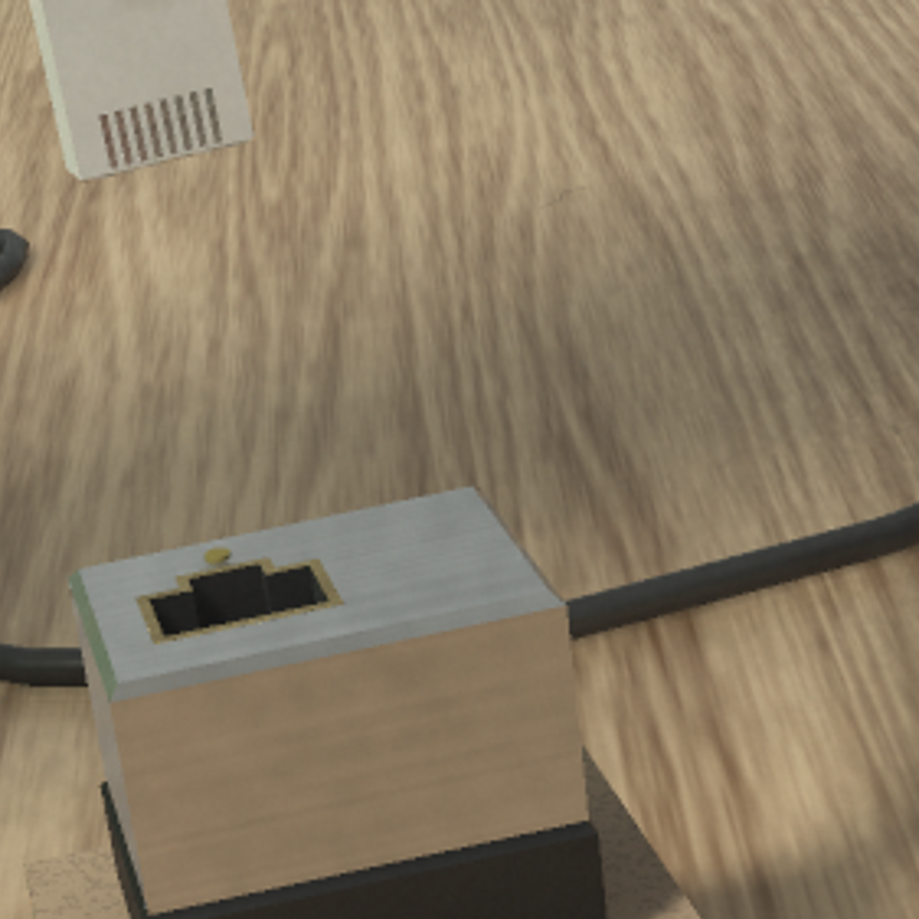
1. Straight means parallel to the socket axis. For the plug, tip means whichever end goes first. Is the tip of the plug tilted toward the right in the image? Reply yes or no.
yes
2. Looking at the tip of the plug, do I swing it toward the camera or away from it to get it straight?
Away
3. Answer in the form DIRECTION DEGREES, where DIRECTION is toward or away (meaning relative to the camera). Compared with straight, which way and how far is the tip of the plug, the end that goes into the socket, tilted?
toward 6
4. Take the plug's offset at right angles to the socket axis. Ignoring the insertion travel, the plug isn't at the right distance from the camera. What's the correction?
Move it farther from the camera.
